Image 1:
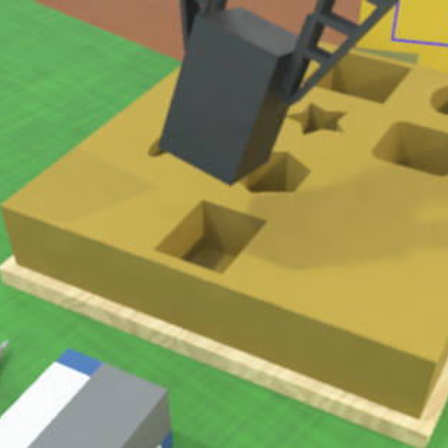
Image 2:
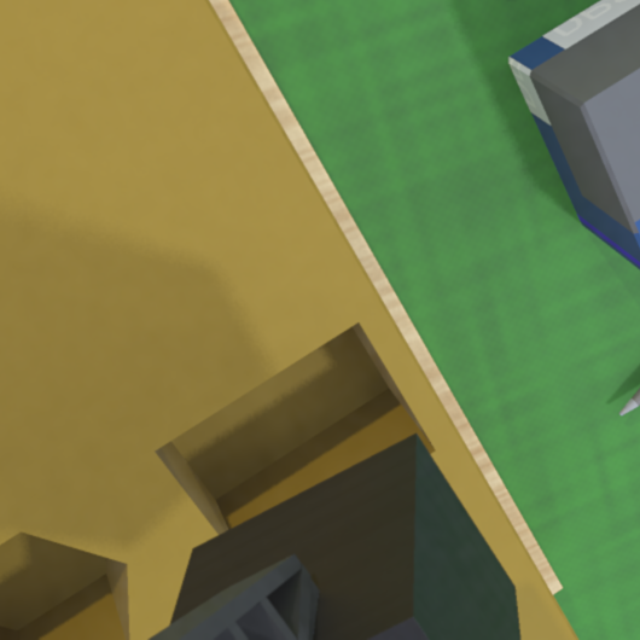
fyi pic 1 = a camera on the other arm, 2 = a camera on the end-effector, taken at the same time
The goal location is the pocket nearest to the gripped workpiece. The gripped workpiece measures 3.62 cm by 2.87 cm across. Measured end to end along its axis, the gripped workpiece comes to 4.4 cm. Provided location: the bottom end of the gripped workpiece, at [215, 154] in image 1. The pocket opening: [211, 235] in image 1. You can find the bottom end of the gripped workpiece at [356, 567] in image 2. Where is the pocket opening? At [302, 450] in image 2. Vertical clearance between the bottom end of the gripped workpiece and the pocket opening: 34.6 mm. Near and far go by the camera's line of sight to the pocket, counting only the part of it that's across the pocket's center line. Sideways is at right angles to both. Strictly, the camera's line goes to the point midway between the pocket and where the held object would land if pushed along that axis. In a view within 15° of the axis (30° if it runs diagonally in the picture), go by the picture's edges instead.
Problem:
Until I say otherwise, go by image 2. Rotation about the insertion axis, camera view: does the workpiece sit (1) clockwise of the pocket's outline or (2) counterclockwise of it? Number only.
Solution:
2
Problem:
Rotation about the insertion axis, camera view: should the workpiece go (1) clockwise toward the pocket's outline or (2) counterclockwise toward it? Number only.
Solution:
1
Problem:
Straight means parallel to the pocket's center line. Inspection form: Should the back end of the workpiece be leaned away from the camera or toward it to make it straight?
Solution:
The back end should be leaned 12° away from the camera.
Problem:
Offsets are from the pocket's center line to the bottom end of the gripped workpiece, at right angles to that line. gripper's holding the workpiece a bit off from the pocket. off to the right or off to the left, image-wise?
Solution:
to the left
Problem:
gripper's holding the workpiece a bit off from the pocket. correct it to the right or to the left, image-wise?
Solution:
to the right
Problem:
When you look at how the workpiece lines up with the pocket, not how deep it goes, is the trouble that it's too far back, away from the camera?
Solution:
No
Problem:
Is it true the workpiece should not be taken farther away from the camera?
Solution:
No
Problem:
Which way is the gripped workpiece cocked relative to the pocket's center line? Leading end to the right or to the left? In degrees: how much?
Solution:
Right, 18°
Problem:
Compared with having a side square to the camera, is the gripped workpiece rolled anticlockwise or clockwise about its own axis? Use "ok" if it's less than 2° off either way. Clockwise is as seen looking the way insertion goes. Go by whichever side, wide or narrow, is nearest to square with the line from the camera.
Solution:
Anticlockwise
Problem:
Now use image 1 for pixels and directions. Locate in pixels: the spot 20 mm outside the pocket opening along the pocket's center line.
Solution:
[210, 191]
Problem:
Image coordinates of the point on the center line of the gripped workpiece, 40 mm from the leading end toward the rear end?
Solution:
[254, 42]
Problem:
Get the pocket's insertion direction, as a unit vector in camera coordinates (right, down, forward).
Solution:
[-0.02, 0.67, 0.75]
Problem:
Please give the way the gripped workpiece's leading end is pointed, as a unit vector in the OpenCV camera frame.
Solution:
[-0.35, 0.73, 0.58]
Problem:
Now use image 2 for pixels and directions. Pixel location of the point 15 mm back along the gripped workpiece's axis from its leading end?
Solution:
[350, 629]
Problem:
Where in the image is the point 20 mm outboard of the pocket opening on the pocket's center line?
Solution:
[339, 514]
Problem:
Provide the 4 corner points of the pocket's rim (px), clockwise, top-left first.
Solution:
[154, 451], [358, 321], [435, 450], [248, 573]
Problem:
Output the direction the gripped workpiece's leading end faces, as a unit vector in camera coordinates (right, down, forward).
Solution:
[-0.06, -0.37, 0.93]
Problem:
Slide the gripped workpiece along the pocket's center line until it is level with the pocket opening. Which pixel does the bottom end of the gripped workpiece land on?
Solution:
[289, 449]
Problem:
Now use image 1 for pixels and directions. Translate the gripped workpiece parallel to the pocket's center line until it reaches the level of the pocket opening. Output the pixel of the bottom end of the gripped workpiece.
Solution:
[217, 234]
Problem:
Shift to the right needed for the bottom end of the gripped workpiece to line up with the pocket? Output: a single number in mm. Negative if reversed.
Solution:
-2
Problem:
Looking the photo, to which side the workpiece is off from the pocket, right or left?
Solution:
Right
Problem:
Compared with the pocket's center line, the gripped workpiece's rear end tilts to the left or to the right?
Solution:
Right
